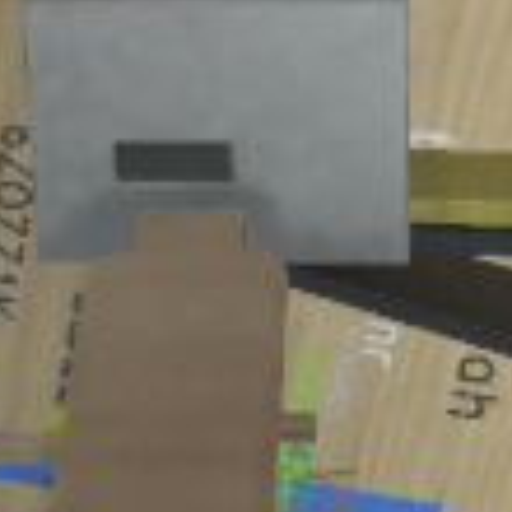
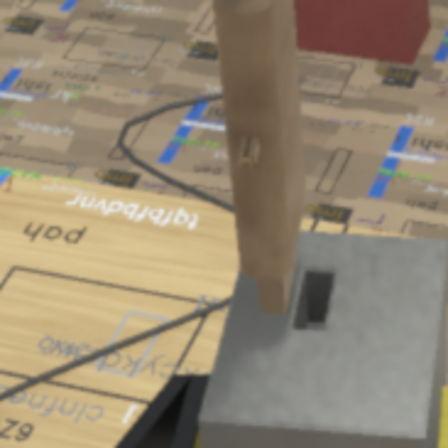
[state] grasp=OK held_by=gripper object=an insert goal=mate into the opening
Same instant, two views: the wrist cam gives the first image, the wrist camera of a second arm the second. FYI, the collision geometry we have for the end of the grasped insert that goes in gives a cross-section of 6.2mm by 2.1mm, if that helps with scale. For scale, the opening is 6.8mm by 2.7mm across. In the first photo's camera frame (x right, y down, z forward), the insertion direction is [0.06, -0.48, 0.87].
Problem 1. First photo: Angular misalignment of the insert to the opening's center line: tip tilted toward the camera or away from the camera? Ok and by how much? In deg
0°

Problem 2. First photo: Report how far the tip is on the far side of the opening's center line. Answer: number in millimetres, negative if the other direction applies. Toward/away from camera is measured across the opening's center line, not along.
2.5

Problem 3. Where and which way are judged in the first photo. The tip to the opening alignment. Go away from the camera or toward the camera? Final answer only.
toward

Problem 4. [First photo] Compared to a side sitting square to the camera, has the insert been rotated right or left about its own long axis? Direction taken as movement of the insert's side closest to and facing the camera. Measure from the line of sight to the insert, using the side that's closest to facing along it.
left

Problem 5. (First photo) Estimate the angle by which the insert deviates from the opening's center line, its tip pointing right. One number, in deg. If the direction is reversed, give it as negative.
0

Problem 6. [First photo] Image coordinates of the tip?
(194,223)

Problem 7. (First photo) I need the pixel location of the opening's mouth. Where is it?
(172,164)

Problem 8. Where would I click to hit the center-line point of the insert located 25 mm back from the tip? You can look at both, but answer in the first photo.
(164,486)

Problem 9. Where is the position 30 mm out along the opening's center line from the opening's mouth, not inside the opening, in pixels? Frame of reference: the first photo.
(136,477)

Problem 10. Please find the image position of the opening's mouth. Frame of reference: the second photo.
(313,297)

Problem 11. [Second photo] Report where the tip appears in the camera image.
(278,287)

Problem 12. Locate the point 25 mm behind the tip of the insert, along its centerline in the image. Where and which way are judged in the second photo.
(258,42)

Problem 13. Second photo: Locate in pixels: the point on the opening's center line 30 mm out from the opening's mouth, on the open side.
(294,4)

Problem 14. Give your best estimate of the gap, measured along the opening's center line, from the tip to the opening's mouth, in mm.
2.2 mm

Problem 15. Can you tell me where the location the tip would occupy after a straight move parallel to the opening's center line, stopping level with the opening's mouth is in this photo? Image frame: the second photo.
(280,306)

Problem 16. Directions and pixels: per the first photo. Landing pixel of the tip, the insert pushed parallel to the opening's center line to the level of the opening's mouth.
(196,203)
